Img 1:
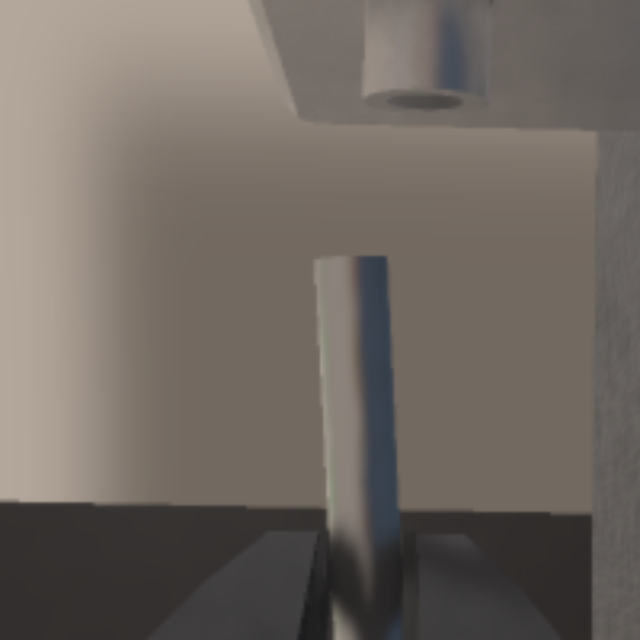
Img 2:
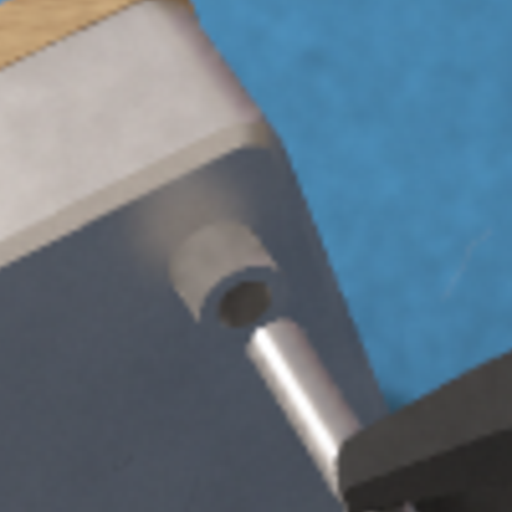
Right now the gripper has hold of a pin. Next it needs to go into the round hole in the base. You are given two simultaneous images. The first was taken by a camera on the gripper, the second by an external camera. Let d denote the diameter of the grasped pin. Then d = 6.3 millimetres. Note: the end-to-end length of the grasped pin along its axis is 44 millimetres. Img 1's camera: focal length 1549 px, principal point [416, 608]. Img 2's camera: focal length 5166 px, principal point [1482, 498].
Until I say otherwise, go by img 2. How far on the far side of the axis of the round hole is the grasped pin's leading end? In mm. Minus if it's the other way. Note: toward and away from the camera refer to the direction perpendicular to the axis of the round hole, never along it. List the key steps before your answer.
Img 2: tip at [275, 341], round hole at [244, 304]
Img 1: tip at [351, 258], round hole at [426, 102]
Let g be the gap along the axis, d the offset away from img 2's camera, and s the offset to the right in img 2
s ≈ 0.5 mm
In img 2 it looks 5.3 mm out along the axis: 0.72 g + 0.69 d = 5.3
In img 1 it looks -6.2 mm across the axis (right is positive): 0.99 d - 0.13 s = -6.2
Solving: g = 13.3 mm, d = -6.2 mm
Final answer: -6.2
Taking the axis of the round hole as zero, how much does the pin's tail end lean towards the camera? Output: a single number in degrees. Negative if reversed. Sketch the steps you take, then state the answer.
If it were straight, the pin would be seen about 47° from end-on
It's seen about 50° from end-on
Its tail end leans 50 - 47 = 3° further from the camera, so its tip points nearer to the camera
Final answer: -3
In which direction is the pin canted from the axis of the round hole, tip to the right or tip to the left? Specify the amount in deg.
2 degrees right
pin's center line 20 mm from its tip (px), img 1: [362, 489]
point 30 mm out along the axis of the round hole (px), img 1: [418, 455]
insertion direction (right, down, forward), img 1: [0.02, -0.99, -0.12]
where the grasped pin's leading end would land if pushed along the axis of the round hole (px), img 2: [226, 269]
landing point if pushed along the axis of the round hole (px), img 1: [353, 101]
